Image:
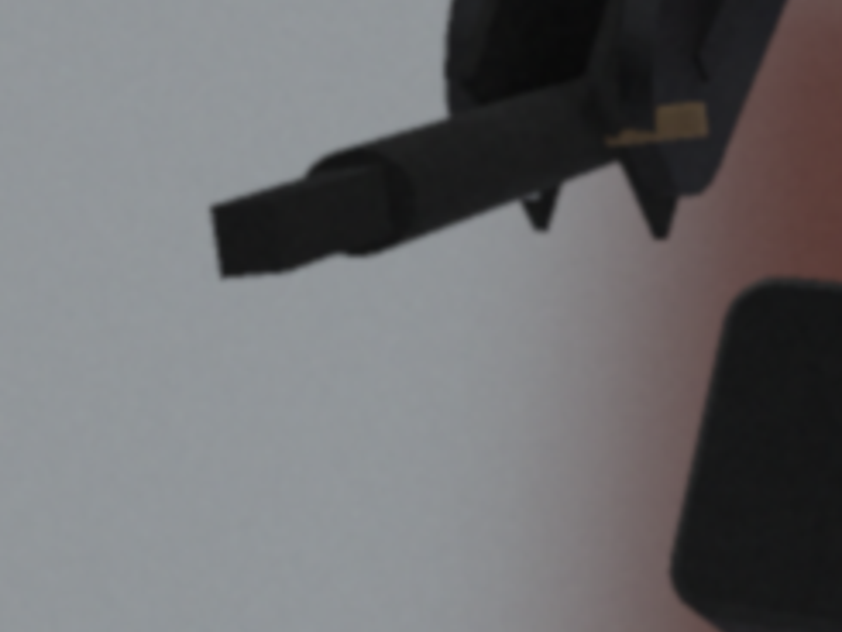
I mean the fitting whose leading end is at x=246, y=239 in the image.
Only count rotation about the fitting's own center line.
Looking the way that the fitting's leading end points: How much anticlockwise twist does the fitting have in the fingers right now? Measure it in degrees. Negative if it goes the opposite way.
-8.5
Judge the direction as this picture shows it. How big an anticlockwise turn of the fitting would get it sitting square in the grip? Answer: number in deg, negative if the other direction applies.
-8.5
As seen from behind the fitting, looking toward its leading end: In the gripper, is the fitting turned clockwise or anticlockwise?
Clockwise
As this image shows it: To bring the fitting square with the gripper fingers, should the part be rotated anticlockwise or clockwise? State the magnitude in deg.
8.5 degrees clockwise
